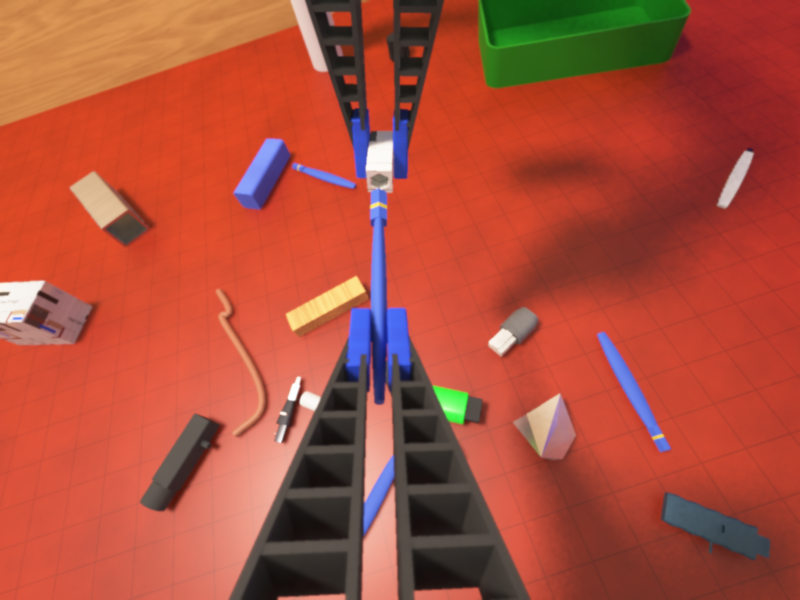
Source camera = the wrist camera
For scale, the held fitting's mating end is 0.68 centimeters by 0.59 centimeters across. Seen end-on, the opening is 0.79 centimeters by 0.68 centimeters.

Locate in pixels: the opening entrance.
(379, 181)

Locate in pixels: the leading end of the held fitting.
(378, 194)

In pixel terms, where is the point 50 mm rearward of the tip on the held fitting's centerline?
(379, 312)

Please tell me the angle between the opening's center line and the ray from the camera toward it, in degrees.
42 degrees

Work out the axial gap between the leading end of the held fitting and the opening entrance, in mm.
7.1 mm

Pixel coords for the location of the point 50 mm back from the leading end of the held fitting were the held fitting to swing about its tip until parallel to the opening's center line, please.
(369, 309)

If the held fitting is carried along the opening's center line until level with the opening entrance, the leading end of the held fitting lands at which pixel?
(379, 181)

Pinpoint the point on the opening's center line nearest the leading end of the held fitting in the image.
(378, 194)

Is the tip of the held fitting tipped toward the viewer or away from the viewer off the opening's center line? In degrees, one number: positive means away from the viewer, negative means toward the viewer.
-2

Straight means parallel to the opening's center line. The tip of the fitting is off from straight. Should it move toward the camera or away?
away

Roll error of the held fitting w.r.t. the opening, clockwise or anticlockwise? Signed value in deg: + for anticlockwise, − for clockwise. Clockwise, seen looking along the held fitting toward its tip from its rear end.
-3

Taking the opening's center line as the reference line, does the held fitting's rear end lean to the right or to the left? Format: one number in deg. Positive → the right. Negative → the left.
3

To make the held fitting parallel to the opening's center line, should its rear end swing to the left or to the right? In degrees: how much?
left, 3 degrees
